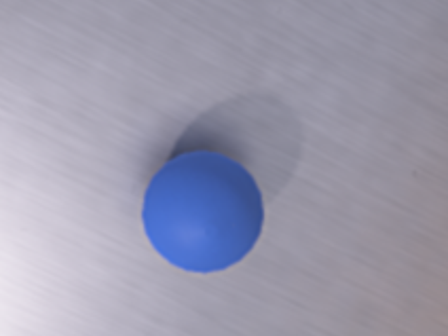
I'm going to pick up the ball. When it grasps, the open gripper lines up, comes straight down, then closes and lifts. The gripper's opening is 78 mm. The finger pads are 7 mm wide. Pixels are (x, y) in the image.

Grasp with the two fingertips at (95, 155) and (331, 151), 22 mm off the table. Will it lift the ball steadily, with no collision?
No.
